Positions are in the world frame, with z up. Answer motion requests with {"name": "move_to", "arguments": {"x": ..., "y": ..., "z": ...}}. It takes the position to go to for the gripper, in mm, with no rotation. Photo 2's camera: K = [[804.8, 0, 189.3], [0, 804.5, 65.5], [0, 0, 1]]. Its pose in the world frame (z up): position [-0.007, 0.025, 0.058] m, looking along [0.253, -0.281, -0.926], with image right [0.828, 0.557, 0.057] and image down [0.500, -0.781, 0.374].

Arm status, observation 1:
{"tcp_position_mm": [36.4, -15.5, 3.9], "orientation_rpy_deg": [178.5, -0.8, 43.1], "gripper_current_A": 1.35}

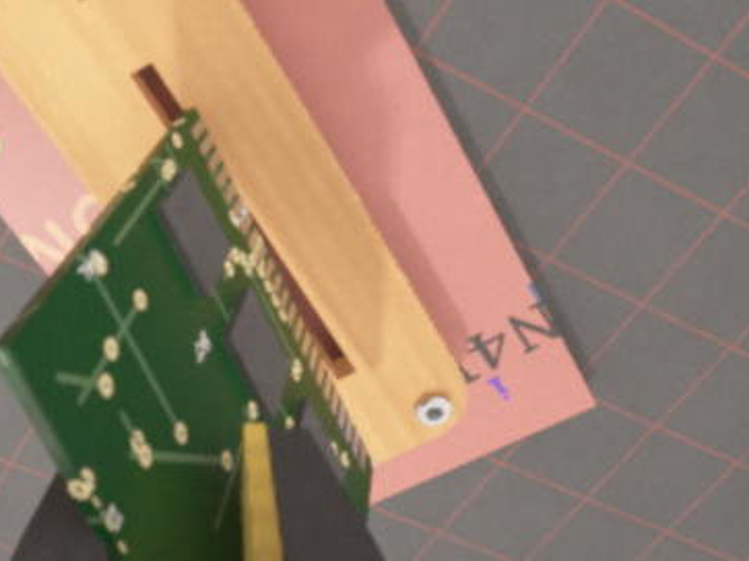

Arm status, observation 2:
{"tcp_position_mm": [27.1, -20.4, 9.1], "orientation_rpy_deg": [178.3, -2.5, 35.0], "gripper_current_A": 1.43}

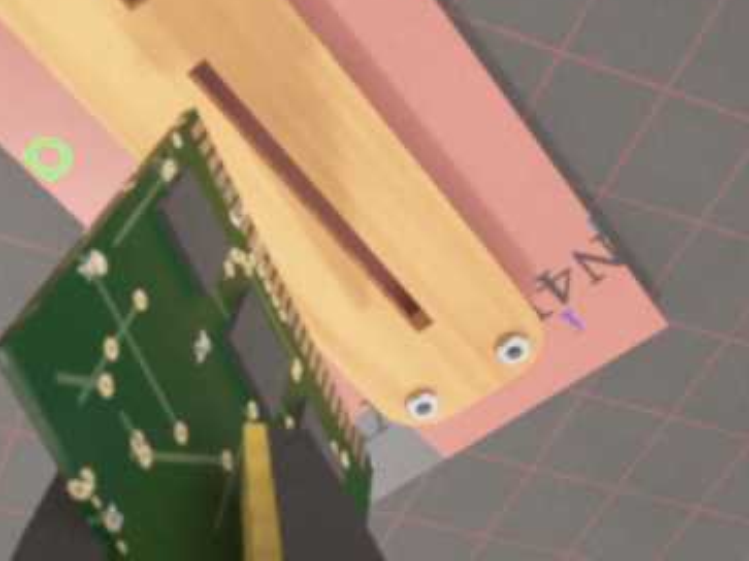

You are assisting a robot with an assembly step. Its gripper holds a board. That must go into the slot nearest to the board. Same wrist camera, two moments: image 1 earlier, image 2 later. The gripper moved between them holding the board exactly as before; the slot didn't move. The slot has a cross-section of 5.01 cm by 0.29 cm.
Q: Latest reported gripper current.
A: 1.43 A

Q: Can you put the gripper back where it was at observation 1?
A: {"name": "move_to", "arguments": {"x": 36.4, "y": -15.5, "z": 3.9}}
